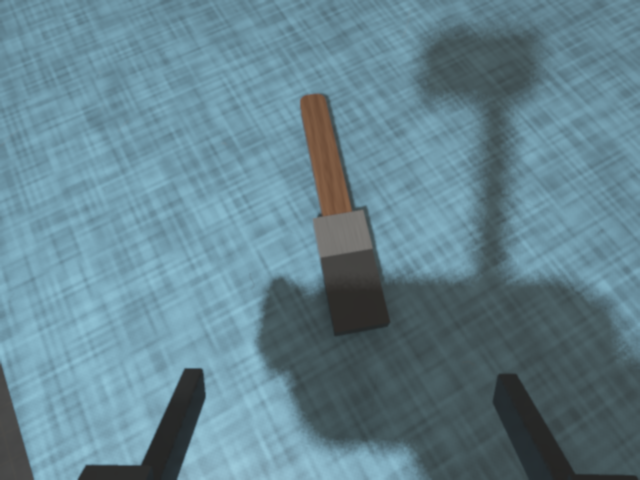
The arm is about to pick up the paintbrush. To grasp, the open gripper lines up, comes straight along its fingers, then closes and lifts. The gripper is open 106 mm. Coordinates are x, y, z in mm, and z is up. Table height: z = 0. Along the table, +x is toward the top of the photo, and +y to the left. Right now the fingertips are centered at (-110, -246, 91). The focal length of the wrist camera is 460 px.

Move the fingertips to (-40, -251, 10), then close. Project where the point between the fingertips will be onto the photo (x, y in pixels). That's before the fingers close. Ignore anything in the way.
(346, 274)

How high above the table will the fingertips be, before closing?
10 mm

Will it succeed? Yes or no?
Yes

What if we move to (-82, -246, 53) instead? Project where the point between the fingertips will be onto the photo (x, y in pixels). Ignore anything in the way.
(343, 330)

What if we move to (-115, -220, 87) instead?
(278, 398)

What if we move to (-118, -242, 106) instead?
(340, 407)
